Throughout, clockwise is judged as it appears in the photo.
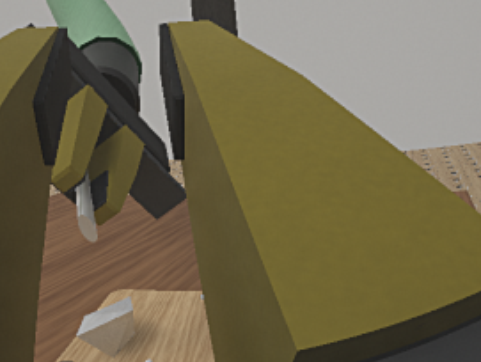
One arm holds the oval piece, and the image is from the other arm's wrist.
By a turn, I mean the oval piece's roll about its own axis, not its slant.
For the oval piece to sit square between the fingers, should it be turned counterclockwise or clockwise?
Counterclockwise
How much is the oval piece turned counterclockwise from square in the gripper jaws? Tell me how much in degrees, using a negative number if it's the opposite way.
-19
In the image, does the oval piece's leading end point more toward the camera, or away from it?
Toward
